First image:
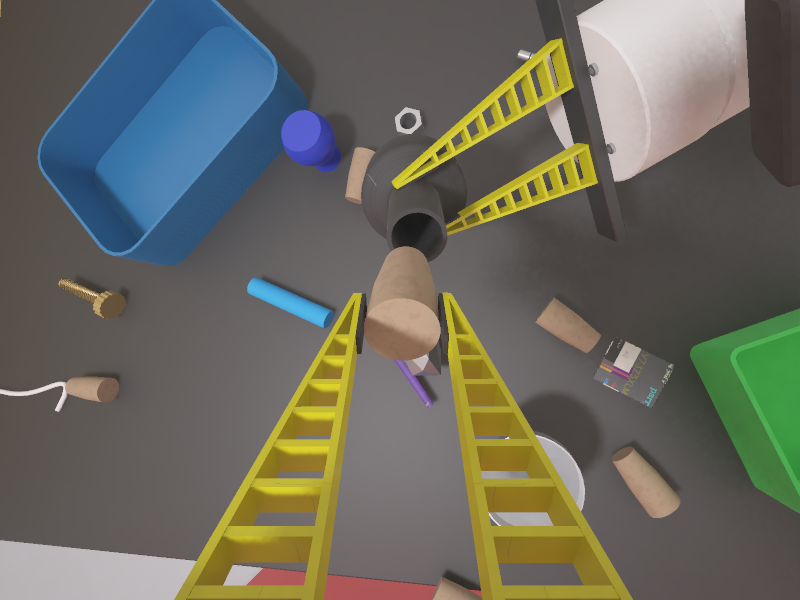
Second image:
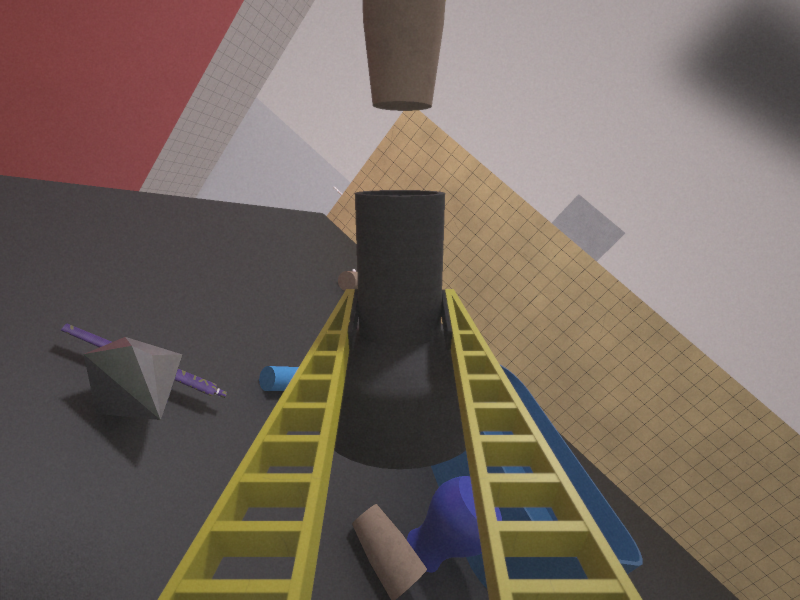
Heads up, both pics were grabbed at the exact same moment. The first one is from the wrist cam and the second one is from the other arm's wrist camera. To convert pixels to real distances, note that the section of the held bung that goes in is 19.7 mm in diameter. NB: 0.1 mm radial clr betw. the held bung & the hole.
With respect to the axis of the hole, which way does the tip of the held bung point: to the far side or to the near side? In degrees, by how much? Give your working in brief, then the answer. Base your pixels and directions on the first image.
If it were straight, the held bung would be seen about 28° from end-on
It's seen about 28° from end-on
Its tail end leans 28 - 28 = 0°
So: 0°
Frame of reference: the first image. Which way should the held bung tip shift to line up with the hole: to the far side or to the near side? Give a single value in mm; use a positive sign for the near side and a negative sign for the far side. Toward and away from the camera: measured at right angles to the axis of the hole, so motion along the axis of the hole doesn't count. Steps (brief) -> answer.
The first image: tip at (406, 266), hole at (416, 237)
The second image: tip at (402, 106), hole at (399, 192)
Let g be the gap along the axis, d the offset away from the first image's camera, and s the offset to the right in the first image
s ≈ -4.5 mm
In the first image it looks 9.6 mm out along the axis: 0.4 g + 0.91 d + 0.03 s = 9.6
In the second image it looks 21.4 mm out along the axis: 1.0 g + 0.03 d - 0.06 s = 21.4
Solving: g = 21.1 mm, d = 1.4 mm
So: 1.4
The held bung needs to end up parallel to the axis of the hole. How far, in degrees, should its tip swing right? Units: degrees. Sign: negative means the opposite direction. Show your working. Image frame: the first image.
Tip at (406, 266)
30 mm back along its center line: (402, 315)
If it were straight, that would be at (407, 315)
The difference has a component of 4.2 px left
At about 3.5 px/mm, that's 4.2 / 3.5 = 1.2 mm
Its tail end leans asin(1.2 / 30) = 2° that way, so its tip points right
So: -2
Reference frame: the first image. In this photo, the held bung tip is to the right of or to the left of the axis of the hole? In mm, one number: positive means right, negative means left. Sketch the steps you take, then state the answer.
Tip at (406, 266), hole at (416, 237)
Gap along the axis ≈ 21.2 mm
Pushed straight in, it lands at (405, 241)
Its miss has a component of 11.6 px left
Scale that way ≈ 2.58 px/mm
Offset = 11.6 / 2.58 = 4.5 mm
So: -4.5
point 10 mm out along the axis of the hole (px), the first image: (417, 248)
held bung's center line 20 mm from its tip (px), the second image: (403, 16)
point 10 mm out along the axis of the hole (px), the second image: (399, 152)
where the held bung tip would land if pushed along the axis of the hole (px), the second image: (402, 191)
